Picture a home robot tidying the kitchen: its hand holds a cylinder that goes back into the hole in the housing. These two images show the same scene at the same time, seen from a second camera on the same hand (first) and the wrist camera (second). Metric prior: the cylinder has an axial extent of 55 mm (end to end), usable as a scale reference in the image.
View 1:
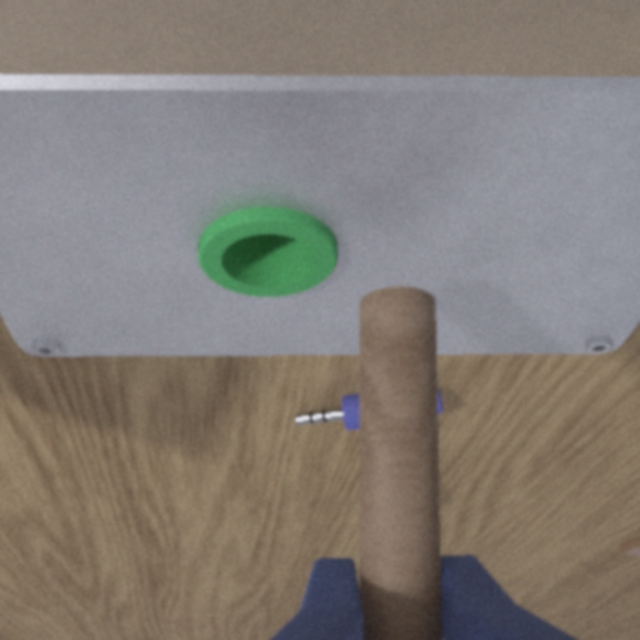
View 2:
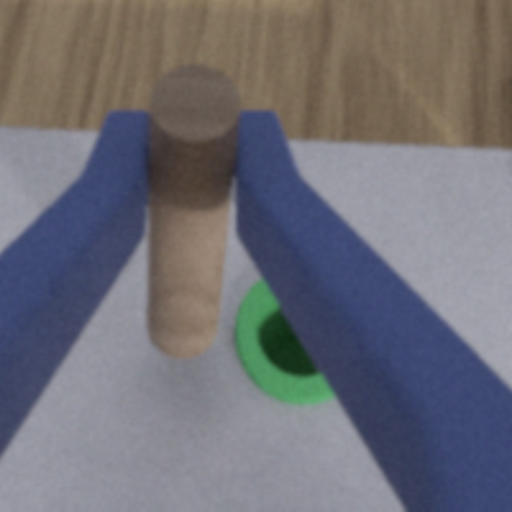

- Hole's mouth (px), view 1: (268, 261)
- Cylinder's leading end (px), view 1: (397, 303)
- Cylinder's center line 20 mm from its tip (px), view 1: (398, 445)
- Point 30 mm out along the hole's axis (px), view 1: (270, 461)
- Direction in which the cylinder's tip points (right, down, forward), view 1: [0.02, -0.97, 0.23]
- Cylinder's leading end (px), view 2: (182, 323)
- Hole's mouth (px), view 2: (300, 331)
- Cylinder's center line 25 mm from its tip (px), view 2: (187, 235)
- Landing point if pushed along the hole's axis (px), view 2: (182, 343)
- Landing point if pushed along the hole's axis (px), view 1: (394, 250)
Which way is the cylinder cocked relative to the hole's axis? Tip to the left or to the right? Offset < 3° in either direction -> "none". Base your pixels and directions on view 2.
none
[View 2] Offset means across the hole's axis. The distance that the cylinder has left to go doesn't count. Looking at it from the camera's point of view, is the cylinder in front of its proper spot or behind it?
front
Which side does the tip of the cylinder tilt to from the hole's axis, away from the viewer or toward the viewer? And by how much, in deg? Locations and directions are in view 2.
5.6° toward
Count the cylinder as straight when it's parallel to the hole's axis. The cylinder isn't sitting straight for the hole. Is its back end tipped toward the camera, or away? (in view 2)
Away
